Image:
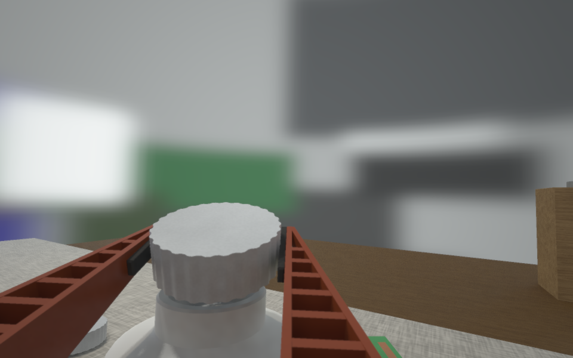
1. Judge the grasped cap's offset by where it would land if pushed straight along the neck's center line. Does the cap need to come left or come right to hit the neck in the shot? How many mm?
Left, 1.6 mm
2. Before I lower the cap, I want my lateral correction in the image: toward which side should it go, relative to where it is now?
The left.
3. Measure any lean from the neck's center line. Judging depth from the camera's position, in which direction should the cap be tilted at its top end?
Away from the camera's position
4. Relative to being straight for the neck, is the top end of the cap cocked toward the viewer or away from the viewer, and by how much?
Toward the viewer, 18.0°
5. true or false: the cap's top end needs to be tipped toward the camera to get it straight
false
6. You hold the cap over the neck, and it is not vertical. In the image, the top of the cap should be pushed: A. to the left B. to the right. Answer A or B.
B
